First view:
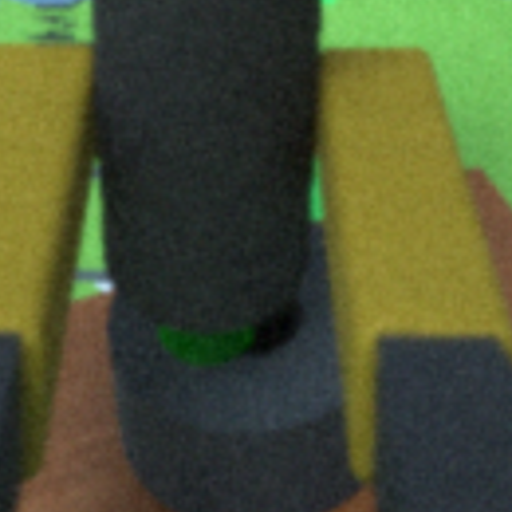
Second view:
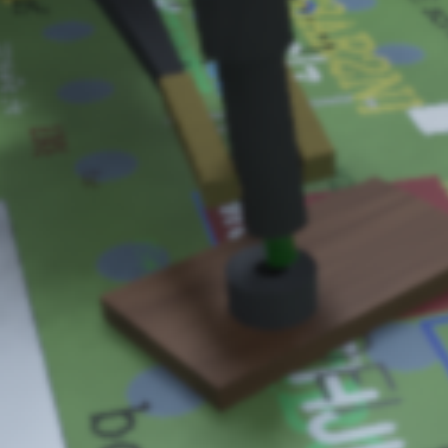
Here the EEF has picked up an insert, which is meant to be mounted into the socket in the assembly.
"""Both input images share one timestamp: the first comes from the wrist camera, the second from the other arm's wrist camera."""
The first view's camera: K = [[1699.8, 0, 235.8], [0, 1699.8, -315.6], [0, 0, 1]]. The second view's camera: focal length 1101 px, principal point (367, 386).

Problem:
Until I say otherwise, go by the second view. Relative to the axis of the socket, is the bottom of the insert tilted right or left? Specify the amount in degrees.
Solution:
6 degrees right
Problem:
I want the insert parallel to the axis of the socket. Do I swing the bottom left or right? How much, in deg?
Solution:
6 degrees left
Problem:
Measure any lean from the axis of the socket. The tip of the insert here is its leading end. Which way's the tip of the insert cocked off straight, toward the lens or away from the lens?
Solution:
Toward
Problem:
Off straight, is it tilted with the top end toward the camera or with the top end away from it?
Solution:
Top away
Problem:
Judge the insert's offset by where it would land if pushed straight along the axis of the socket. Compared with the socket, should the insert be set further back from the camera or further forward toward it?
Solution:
Further forward
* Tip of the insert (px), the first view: (206, 326)
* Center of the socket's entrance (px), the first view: (249, 314)
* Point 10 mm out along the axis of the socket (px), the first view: (241, 214)
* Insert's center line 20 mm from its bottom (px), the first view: (206, 141)
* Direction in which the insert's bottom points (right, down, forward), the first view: [-0.01, 0.85, 0.53]
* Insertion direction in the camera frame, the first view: [0.06, 0.90, 0.43]
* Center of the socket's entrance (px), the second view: (271, 268)
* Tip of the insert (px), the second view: (282, 259)
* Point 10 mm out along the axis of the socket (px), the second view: (269, 231)
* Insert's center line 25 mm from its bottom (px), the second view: (266, 161)
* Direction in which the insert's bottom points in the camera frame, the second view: [0.10, 0.82, 0.56]
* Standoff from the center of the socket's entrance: 0.6 mm
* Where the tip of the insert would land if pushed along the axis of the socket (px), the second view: (282, 261)
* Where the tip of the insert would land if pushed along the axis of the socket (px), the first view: (206, 332)
